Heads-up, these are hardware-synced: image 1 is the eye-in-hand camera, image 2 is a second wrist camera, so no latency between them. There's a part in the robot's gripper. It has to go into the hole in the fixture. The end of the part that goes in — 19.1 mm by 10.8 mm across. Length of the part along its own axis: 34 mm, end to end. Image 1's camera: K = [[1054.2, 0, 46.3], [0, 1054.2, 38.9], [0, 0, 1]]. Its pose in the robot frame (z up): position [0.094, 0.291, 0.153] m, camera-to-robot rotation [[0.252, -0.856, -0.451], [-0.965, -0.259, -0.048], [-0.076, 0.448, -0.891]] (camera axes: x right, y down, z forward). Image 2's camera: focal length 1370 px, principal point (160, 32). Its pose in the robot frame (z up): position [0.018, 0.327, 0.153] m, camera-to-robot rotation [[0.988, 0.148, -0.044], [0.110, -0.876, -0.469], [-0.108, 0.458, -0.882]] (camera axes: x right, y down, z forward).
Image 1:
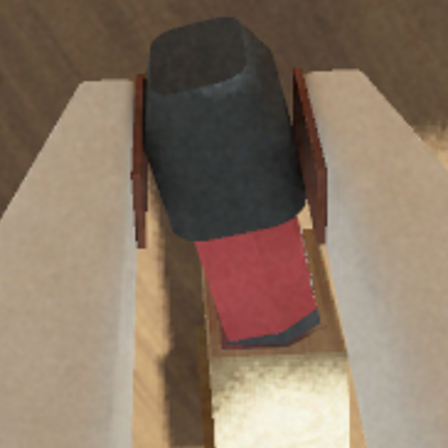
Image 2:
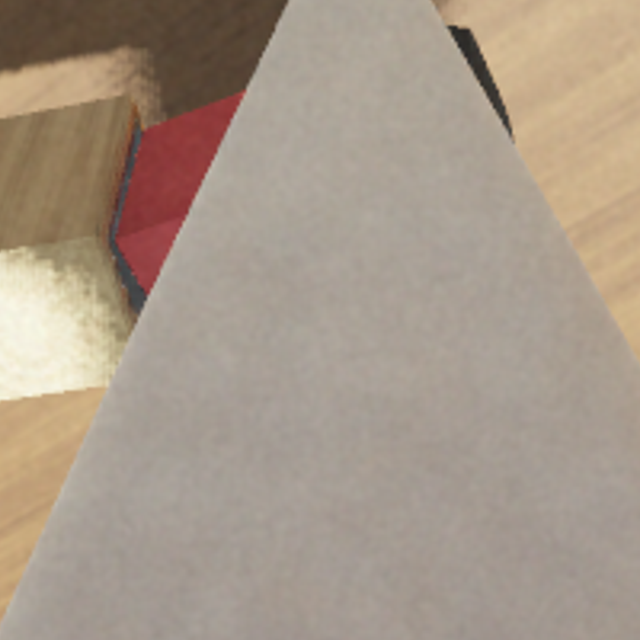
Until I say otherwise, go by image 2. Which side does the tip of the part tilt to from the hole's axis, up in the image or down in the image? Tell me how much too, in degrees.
Down, 9 degrees
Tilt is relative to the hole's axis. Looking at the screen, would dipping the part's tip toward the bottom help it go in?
No
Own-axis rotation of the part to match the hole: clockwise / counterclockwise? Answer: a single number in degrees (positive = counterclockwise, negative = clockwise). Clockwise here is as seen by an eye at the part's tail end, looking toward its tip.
+1
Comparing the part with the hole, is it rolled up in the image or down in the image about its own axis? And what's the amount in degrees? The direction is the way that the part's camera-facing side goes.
Up, 1 degree
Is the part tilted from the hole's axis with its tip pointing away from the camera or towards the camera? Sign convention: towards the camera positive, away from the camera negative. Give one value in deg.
-7
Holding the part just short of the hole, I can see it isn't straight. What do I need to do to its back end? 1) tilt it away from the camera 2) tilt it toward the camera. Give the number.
1
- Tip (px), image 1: (267, 281)
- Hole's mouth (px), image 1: (266, 288)
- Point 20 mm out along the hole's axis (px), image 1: (259, 154)
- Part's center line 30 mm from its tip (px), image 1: (204, 80)
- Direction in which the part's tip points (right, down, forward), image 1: [0.32, 0.85, 0.41]
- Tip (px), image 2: (154, 226)
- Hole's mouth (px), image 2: (141, 227)
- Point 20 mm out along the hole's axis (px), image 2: (349, 192)
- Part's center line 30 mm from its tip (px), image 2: (455, 119)
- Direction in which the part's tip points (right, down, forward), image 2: [-0.88, 0.36, 0.30]
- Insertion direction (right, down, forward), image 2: [-0.96, 0.19, 0.22]
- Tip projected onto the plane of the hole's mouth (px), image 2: (141, 229)
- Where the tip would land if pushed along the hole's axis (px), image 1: (267, 289)
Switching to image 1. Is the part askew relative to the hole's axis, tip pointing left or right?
Right
